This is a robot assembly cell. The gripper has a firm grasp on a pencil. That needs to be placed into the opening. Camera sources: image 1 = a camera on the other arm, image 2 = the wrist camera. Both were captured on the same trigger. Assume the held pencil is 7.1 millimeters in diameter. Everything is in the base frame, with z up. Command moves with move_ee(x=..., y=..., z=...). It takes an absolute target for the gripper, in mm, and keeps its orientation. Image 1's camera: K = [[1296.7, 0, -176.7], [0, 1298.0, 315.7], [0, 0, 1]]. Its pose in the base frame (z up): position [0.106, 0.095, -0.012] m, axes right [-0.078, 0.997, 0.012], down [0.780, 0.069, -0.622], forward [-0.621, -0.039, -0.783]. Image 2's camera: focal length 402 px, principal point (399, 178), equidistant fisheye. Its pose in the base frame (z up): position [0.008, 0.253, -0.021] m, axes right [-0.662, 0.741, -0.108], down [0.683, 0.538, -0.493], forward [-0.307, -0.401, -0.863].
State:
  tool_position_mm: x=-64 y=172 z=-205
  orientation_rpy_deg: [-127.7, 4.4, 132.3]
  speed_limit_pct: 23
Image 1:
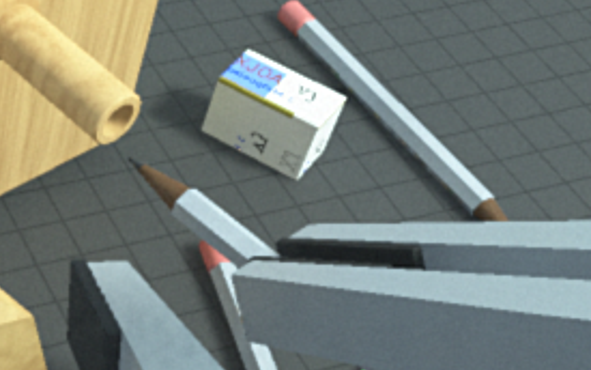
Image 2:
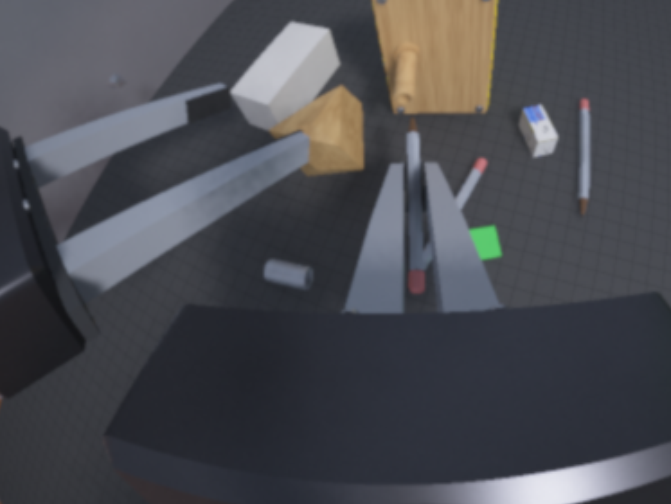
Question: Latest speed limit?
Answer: 23%
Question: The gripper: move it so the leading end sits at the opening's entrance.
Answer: move_ee(x=-63, y=168, z=-194)
